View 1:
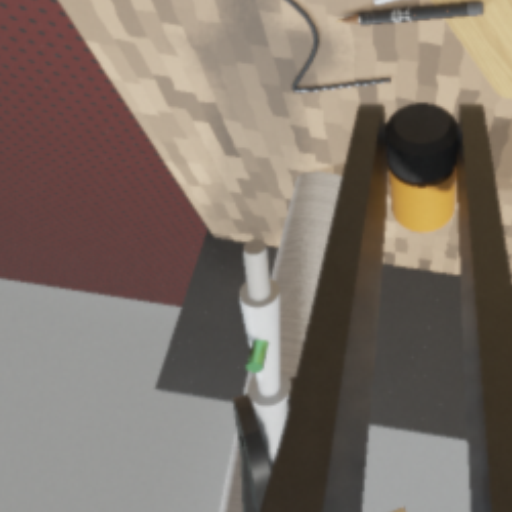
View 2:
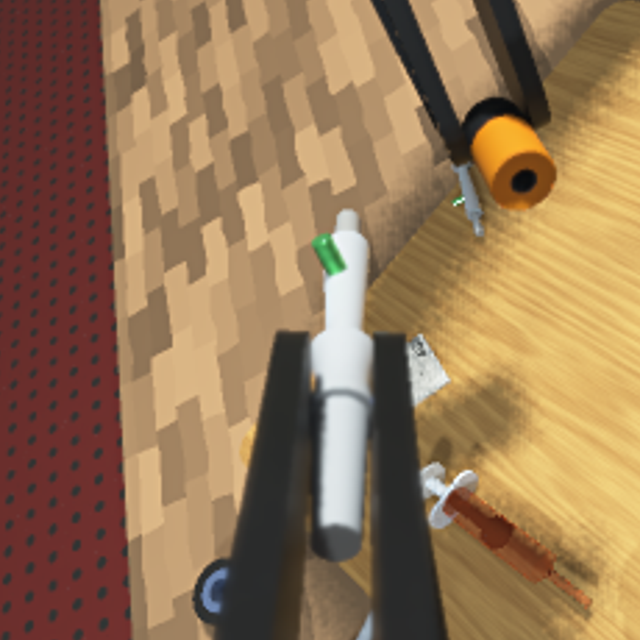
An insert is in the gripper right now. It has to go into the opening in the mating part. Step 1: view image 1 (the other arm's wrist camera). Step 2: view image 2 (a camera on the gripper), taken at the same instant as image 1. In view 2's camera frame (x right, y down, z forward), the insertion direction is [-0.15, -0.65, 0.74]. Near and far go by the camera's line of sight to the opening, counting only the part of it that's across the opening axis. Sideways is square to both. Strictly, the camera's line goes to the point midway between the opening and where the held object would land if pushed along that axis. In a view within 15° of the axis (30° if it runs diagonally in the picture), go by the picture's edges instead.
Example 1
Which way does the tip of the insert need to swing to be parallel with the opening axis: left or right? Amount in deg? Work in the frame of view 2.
5° left
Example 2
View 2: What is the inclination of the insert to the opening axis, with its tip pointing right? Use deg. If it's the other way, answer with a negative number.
+5
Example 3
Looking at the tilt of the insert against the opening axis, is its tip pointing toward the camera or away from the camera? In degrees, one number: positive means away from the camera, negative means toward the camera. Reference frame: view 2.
+10
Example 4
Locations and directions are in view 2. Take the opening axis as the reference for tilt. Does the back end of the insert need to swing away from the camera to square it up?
Yes
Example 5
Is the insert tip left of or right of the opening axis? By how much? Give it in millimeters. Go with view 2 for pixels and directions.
31.5 mm left
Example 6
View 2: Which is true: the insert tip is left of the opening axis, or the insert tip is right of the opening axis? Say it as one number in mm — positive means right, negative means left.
-31.5
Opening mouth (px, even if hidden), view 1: (423, 206)
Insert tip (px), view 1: (254, 246)
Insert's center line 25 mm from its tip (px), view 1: (263, 329)
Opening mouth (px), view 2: (523, 181)
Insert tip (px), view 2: (348, 220)
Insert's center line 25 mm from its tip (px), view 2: (345, 285)
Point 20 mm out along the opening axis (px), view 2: (558, 240)
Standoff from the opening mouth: 0.5 mm
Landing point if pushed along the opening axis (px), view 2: (347, 218)
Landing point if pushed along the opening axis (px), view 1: (254, 245)
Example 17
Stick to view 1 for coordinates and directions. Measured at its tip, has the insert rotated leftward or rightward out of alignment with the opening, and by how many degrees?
Rightward, 7°
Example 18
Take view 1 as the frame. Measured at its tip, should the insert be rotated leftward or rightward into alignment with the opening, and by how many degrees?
Leftward, 7°
